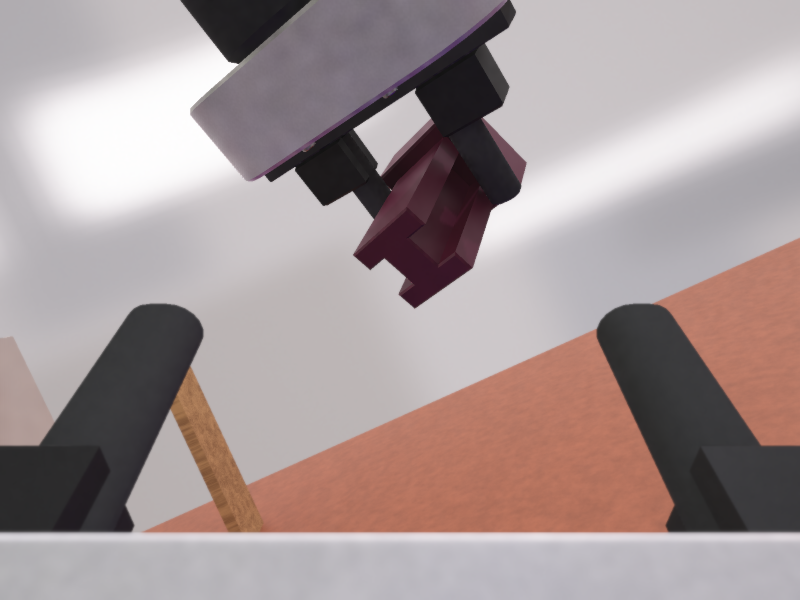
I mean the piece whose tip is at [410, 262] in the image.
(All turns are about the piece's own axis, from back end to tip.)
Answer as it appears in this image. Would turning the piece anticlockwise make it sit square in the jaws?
no
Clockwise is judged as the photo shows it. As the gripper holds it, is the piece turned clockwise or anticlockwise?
anticlockwise
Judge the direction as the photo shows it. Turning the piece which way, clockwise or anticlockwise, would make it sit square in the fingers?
clockwise
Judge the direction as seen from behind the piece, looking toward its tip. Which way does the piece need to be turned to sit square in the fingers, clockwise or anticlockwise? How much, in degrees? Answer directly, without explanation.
anticlockwise, 13°
